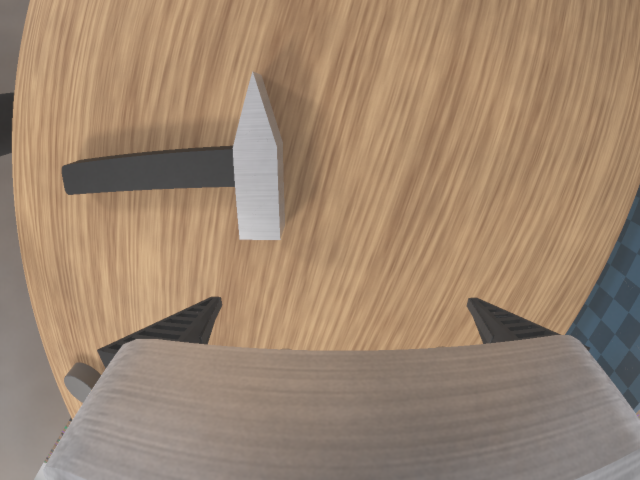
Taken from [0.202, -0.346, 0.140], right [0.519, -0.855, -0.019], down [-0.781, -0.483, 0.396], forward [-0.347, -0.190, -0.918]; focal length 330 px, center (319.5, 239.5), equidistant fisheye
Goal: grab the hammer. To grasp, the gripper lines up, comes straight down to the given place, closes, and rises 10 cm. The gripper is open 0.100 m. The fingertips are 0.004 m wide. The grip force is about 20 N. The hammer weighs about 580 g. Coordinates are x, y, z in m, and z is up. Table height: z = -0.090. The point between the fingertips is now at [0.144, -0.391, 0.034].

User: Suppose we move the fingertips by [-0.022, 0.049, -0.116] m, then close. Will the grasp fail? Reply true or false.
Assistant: false

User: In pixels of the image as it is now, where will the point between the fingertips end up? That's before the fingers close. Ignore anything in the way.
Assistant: [262, 201]

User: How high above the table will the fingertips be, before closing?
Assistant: 0.008 m
